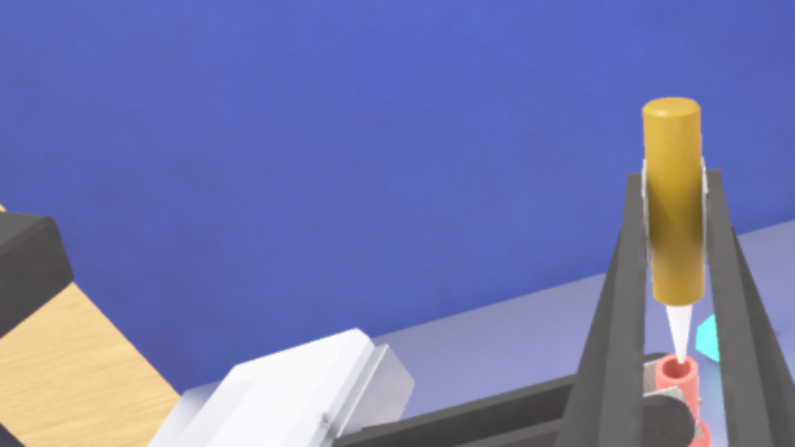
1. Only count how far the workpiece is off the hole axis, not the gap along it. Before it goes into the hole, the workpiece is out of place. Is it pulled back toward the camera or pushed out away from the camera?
Pushed out
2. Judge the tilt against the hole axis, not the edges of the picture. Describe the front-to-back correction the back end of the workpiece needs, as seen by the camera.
Leaning toward the camera
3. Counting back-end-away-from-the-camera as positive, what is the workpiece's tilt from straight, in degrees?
6 degrees
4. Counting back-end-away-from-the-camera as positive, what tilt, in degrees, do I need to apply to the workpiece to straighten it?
-6 degrees
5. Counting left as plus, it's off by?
-1.4 mm
